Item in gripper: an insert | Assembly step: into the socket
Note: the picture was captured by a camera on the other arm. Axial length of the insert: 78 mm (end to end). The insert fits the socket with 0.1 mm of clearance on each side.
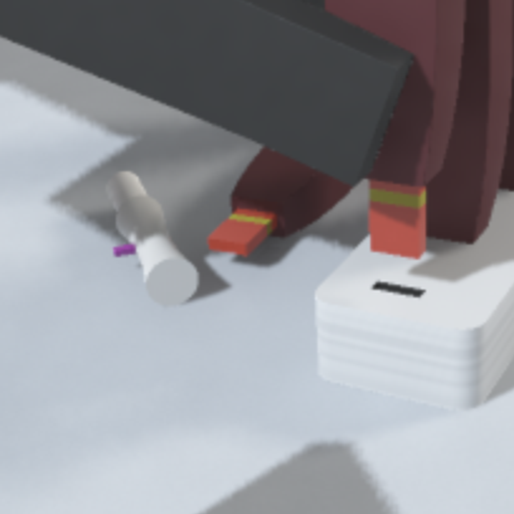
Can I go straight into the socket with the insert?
Yes. It's lined up and straight, so push it straight in.
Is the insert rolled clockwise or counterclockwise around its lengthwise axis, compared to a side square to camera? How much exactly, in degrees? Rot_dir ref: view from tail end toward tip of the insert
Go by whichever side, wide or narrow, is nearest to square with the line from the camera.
23° clockwise
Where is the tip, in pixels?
(397, 252)
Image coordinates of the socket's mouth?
(398, 289)
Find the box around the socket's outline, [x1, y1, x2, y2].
[370, 280, 426, 298]
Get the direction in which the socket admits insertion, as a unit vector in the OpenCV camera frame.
[0.07, 0.86, 0.51]
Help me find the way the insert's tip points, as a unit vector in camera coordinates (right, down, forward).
[0.07, 0.86, 0.51]
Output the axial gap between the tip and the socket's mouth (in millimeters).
7.5
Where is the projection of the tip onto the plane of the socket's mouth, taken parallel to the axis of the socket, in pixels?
(398, 289)
